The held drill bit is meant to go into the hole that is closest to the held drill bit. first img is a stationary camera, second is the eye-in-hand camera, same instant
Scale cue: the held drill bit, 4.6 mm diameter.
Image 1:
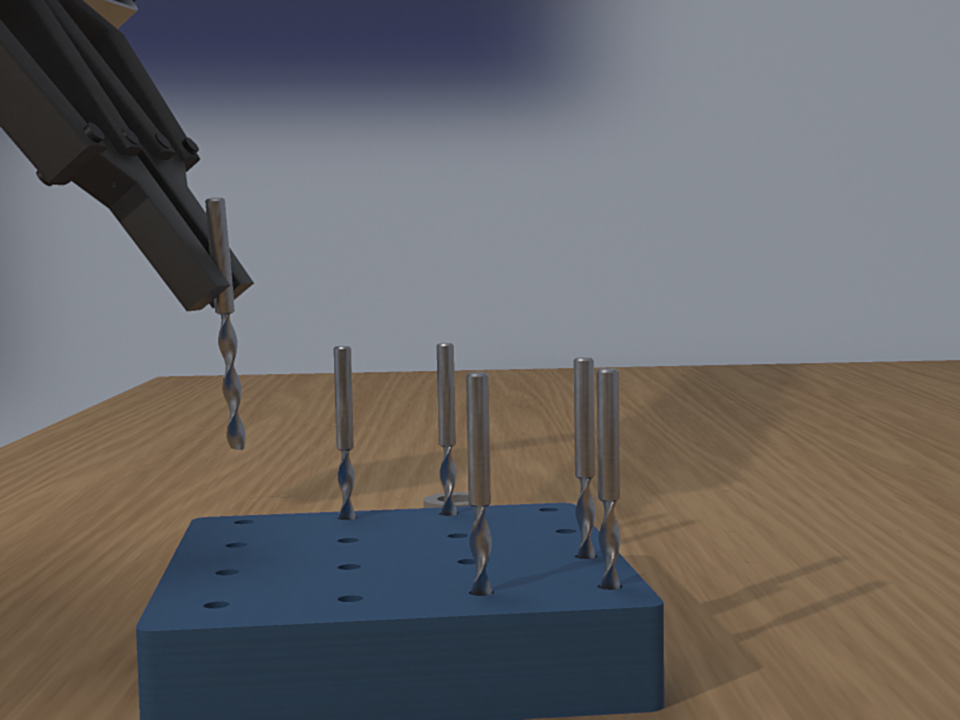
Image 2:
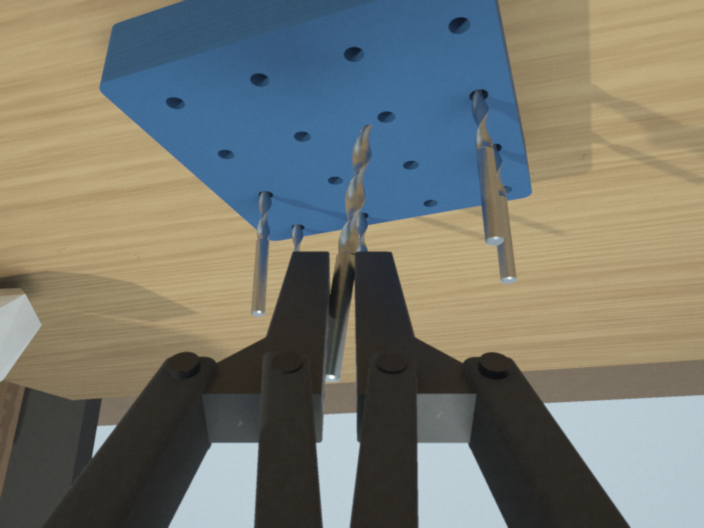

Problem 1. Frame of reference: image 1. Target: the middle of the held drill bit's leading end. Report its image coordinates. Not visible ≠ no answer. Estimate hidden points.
(237, 448)

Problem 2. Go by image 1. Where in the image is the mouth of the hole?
(236, 545)

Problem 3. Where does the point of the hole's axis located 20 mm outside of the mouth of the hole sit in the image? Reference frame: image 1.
(233, 462)

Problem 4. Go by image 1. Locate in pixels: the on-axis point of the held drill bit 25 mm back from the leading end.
(228, 346)

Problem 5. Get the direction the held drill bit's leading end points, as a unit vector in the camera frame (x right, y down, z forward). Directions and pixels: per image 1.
[0.05, 0.98, 0.22]

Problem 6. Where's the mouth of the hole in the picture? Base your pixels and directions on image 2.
(354, 54)

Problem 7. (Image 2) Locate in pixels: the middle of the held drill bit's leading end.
(365, 129)

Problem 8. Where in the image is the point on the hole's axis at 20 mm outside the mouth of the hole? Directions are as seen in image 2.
(354, 119)

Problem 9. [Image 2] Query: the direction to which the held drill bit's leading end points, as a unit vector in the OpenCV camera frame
[0.13, -0.91, 0.40]

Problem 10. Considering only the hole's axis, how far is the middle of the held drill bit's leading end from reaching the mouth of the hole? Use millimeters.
23.0 mm

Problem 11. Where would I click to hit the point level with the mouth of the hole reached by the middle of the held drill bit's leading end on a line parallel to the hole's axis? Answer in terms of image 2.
(364, 54)

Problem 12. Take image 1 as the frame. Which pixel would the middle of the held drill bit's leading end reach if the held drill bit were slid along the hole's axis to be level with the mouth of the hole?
(240, 542)

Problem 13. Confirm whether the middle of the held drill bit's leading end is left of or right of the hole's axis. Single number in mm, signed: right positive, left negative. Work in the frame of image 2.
2.7

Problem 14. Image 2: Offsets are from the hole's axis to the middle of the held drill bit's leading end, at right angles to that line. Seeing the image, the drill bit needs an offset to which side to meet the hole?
The left

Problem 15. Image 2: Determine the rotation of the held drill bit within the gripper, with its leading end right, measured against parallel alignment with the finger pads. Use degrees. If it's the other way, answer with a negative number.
8

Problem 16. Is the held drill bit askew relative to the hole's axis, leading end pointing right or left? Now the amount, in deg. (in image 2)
right, 8 degrees

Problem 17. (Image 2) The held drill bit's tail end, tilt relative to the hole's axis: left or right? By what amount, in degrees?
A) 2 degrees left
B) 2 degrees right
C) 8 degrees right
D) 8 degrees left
D
